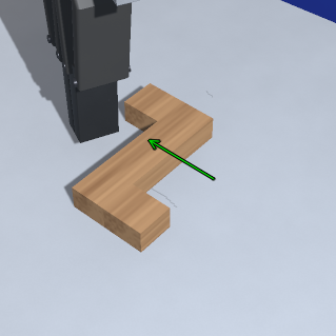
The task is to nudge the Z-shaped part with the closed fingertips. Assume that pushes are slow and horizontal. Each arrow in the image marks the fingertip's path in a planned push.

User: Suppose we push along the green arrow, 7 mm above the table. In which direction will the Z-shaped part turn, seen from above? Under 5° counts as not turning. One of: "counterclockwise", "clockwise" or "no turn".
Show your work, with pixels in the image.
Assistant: The push goes from (213, 178) to (149, 140).
In the image, it goes mostly left.
The center of mass is at (145, 161).
The push's line passes above the center of mass.
Pushing left, above the center of mass, turns it counterclockwise.
Answer: counterclockwise
